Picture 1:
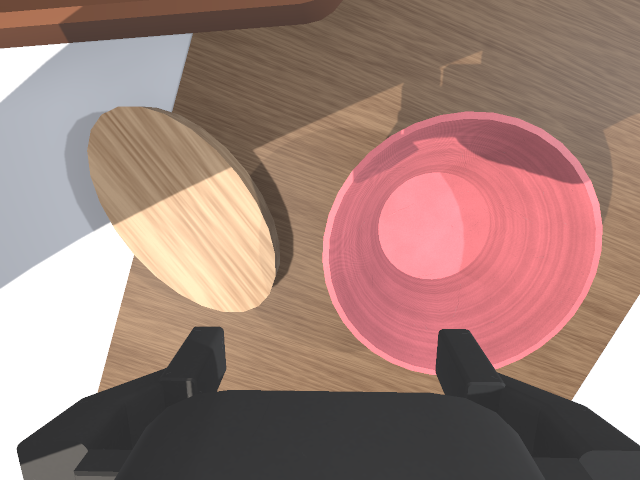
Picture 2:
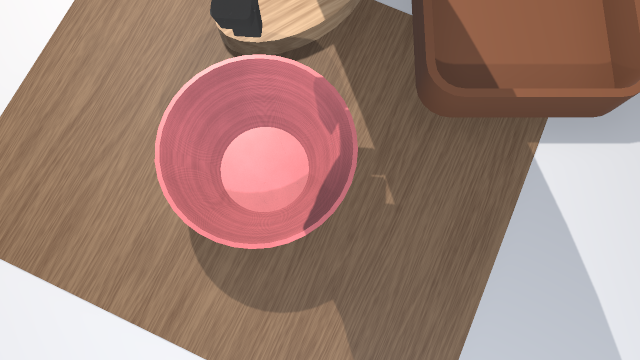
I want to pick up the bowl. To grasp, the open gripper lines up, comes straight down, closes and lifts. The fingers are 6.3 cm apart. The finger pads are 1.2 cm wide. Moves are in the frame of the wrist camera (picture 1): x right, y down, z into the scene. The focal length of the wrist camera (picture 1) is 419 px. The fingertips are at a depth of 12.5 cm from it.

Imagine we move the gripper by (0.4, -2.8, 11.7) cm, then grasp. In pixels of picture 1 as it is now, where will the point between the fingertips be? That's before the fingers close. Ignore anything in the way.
(332, 248)

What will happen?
It swings in the fingers, since they grip too far from its center of mass.

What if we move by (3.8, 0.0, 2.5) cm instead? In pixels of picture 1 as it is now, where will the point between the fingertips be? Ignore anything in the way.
(434, 331)

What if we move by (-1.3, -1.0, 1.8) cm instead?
(291, 307)

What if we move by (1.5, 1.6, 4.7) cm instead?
(365, 358)

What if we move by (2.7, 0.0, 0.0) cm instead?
(422, 350)

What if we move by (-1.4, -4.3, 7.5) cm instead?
(297, 219)

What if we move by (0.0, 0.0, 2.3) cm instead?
(328, 333)

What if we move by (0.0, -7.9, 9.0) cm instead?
(325, 151)

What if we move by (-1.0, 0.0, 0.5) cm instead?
(297, 346)
